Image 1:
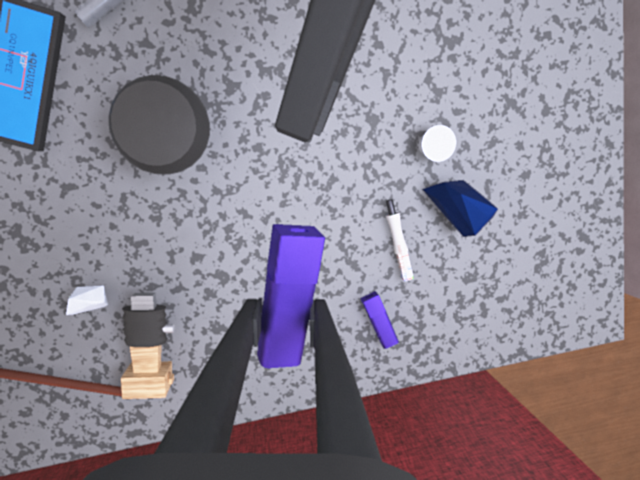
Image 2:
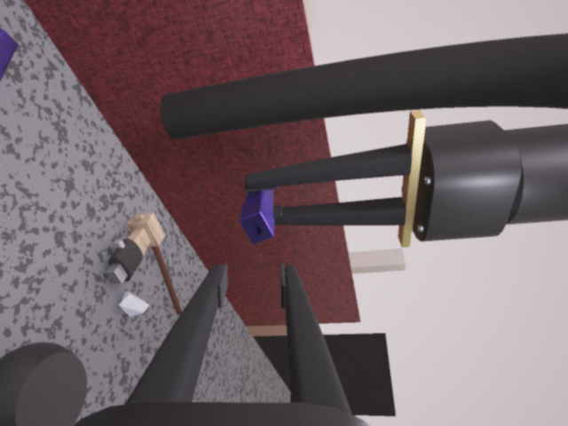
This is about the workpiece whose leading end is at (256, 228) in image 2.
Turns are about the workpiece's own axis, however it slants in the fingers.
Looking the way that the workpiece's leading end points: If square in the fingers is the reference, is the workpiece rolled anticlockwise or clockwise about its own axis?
clockwise
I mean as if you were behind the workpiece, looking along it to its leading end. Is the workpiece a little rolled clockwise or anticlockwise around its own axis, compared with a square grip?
clockwise
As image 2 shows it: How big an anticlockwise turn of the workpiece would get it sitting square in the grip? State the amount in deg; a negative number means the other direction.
-18
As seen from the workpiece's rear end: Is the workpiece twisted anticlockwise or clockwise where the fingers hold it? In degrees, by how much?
18 deg clockwise
